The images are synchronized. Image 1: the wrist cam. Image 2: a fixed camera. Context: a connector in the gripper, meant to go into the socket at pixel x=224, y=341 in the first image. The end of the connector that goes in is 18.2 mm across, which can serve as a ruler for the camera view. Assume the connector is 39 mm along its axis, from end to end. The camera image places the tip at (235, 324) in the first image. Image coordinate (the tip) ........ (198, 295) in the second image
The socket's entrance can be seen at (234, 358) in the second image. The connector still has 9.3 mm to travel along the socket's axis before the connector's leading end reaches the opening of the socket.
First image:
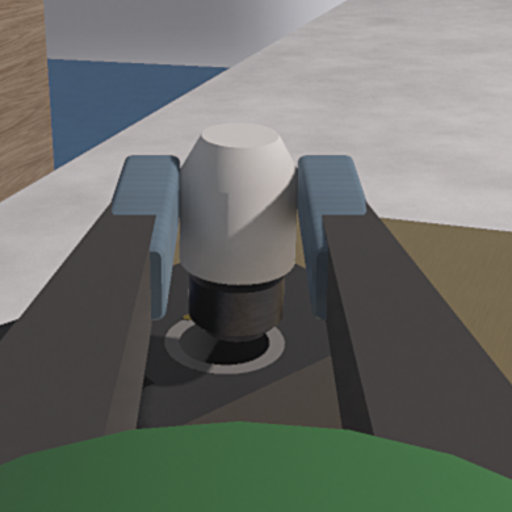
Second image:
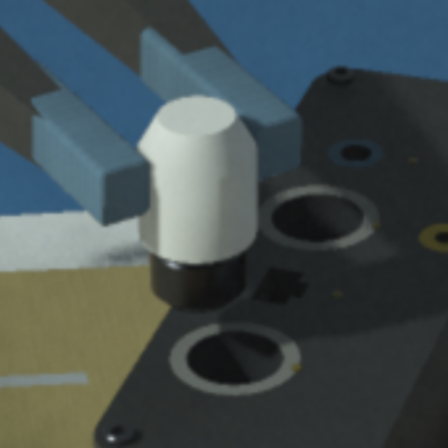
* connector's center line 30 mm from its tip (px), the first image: (239, 178)
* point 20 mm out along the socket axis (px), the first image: (226, 251)
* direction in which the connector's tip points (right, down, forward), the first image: [-0.02, 0.97, 0.26]
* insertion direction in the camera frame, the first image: [-0.02, 0.97, 0.26]
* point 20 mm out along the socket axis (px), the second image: (234, 268)
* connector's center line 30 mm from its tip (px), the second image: (196, 156)
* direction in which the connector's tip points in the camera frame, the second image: [0.06, 0.77, 0.63]
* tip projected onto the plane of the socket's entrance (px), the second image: (198, 336)
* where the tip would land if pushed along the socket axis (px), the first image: (234, 368)
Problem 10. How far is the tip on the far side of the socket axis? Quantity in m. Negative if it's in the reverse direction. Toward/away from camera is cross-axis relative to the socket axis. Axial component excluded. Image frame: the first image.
-0.0100
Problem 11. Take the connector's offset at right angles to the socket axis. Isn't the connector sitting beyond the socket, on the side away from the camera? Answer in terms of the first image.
No
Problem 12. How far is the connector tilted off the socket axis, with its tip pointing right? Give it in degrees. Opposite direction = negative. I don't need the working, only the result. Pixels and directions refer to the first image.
0
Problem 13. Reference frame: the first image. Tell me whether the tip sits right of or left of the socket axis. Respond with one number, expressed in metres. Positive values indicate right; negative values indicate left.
0.0021
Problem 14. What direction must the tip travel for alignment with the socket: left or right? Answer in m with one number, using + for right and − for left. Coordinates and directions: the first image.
-0.0021
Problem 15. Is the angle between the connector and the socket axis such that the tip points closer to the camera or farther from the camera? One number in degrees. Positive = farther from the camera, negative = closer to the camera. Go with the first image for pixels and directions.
0
